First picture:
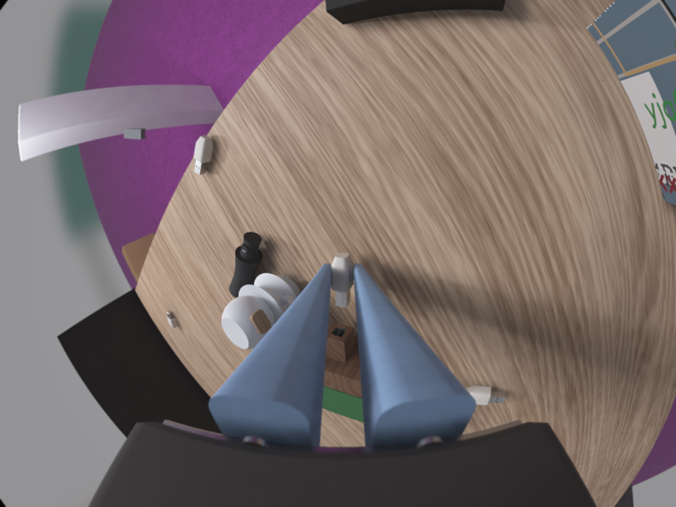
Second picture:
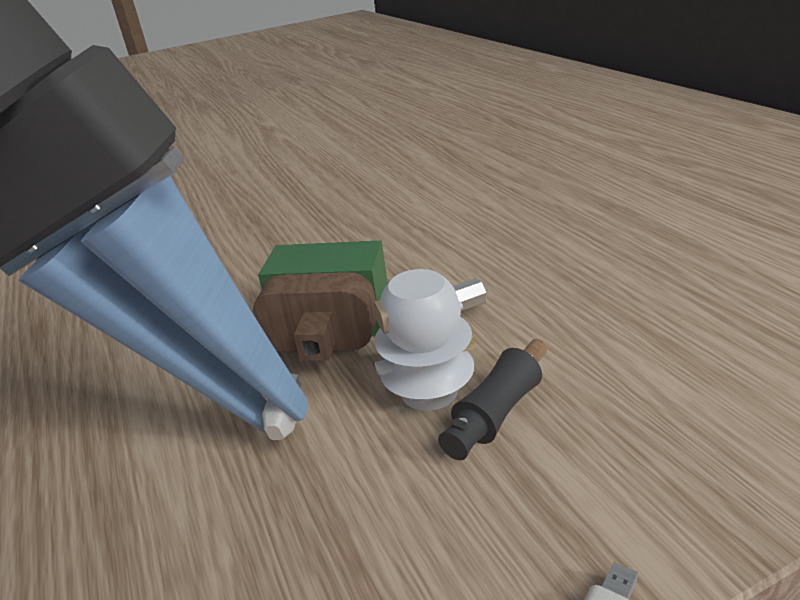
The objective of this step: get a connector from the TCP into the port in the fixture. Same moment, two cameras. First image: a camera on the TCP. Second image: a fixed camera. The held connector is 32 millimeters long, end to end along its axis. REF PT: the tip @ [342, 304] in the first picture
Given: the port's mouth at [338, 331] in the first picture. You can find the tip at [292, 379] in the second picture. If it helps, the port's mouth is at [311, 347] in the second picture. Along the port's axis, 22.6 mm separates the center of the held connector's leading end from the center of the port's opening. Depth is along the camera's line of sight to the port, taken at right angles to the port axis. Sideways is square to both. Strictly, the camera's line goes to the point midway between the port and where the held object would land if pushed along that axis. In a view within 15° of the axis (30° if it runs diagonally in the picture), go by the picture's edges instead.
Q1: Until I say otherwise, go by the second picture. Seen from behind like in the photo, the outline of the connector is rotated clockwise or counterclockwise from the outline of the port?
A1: counterclockwise

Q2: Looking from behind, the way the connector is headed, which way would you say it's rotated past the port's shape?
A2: Counterclockwise.

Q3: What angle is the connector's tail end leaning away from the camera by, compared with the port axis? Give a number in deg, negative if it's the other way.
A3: 5

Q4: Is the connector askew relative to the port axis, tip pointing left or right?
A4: Left

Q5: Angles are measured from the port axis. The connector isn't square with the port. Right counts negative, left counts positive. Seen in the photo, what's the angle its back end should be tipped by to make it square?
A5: 2°

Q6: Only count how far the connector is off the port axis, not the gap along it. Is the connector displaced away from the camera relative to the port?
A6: Yes

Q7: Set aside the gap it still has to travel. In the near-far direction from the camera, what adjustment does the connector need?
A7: Move it nearer the camera.

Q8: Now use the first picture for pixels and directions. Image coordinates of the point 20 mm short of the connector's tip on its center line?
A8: [342, 274]

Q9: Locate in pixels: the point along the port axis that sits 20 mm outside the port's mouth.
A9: [336, 307]

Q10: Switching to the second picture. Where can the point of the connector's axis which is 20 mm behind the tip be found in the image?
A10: [281, 412]

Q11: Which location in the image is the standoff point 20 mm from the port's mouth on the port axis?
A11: [301, 373]

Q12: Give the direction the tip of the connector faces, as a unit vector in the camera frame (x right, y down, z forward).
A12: [0.12, -0.62, 0.78]

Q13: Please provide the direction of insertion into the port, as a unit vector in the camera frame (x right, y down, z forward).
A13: [0.13, -0.54, 0.83]

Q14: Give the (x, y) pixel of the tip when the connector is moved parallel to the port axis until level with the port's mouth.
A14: [304, 350]

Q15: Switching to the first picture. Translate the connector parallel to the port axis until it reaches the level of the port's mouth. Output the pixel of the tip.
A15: [344, 331]

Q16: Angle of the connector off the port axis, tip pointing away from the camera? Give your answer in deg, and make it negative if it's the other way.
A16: -5
